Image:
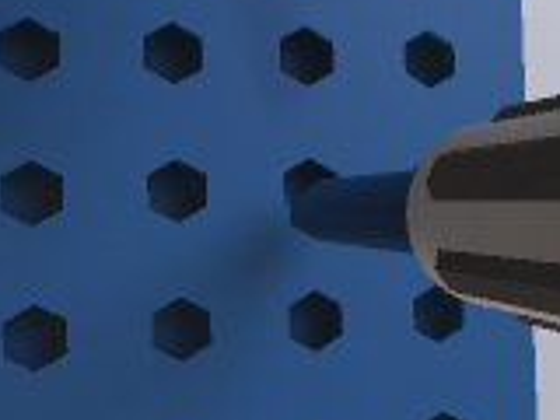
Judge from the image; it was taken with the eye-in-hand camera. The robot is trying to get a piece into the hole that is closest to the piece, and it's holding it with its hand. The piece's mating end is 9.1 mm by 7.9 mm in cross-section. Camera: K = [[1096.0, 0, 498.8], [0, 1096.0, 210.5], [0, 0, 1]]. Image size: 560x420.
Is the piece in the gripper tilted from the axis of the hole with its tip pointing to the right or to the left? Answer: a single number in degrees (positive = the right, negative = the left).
-1
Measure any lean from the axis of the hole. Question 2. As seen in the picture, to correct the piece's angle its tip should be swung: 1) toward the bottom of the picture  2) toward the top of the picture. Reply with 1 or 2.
1
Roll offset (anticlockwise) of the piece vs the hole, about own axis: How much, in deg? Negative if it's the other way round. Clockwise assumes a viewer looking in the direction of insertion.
-3
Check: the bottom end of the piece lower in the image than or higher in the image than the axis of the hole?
lower
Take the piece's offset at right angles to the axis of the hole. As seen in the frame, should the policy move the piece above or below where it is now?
Above
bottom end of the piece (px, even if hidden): (315,210)
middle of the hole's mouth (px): (311,188)
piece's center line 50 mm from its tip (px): (412,212)
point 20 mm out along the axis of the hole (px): (338,180)
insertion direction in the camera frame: [-0.36, 0.03, 0.93]
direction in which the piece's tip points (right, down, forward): [-0.37, -0.01, 0.93]
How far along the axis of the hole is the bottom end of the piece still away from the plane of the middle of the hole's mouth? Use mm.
Can't tell exactly when looking along the axis: roughly 6 to 25 mm. A look from the side would settle it.
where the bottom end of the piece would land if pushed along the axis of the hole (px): (303,212)
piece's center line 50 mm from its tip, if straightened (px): (407,193)
